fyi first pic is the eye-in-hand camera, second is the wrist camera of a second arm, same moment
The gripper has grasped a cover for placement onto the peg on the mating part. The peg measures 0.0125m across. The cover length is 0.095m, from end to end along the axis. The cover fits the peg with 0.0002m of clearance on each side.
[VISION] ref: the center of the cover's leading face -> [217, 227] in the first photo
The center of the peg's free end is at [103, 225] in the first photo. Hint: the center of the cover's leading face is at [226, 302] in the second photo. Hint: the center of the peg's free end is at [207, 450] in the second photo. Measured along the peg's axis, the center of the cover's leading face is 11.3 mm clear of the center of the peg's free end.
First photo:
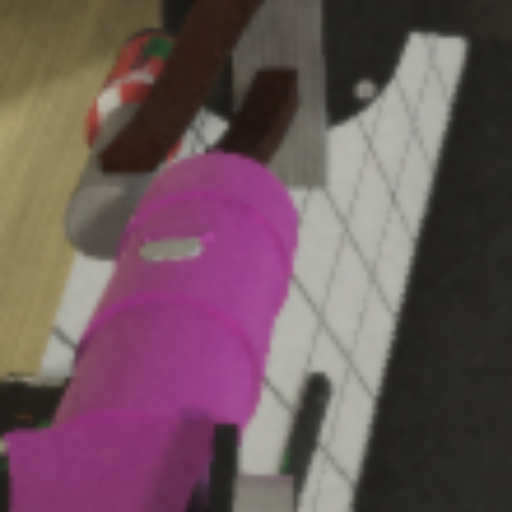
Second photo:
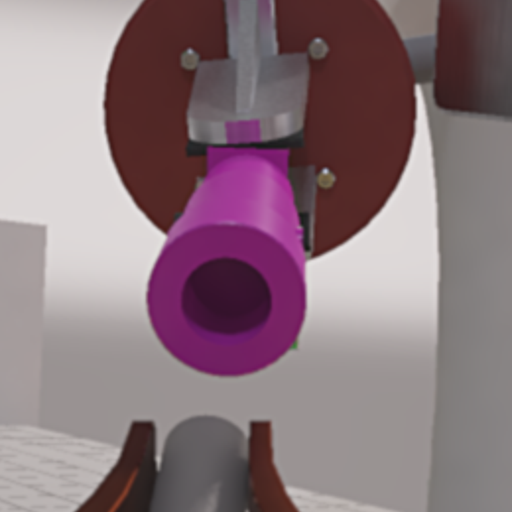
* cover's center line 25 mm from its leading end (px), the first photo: [192, 301]
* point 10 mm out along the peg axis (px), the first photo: [95, 249]
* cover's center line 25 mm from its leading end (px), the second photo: [235, 257]
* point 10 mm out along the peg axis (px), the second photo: [212, 416]
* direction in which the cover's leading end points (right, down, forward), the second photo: [-0.03, 0.40, -0.92]
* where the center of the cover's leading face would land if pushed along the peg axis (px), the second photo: [221, 334]
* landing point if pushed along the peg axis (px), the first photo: [219, 201]

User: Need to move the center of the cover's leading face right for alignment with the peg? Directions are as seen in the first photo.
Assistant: no

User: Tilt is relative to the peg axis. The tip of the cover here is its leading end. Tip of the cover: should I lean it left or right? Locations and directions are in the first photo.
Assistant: Left.

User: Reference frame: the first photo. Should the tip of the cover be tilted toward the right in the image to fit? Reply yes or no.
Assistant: no

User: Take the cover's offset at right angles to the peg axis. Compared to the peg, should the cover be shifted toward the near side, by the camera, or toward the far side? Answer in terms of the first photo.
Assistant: Toward the far side, 7 mm.

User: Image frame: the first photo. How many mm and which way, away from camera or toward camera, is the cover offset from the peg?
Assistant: 7 mm toward the camera.

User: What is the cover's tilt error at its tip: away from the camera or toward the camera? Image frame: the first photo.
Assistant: The tip is off by 2° toward the camera.

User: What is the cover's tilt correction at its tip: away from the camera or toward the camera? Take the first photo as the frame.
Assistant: The tip needs 2° away from the camera.

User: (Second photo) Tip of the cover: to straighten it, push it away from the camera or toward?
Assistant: Away

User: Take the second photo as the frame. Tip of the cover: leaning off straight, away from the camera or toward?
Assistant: Toward
